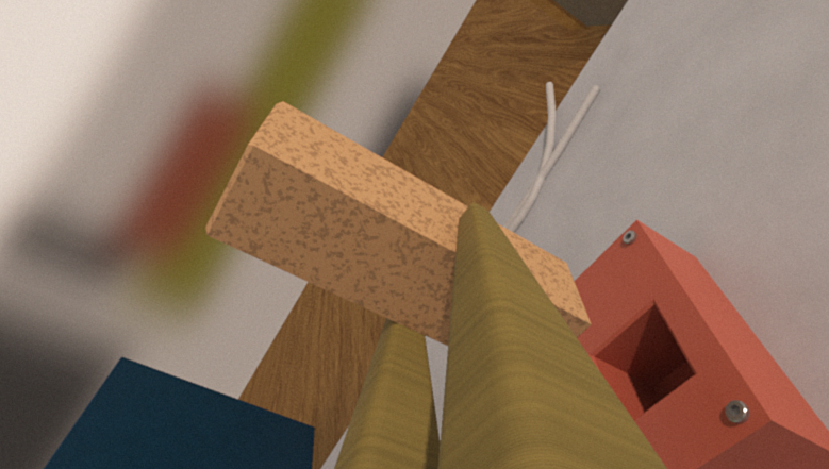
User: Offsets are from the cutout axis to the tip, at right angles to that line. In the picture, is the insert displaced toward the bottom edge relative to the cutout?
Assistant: Yes
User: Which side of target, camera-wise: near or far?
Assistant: Far.
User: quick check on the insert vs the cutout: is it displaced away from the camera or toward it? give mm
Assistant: away from the camera, 0.8 mm
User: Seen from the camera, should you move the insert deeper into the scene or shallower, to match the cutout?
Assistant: Shallower
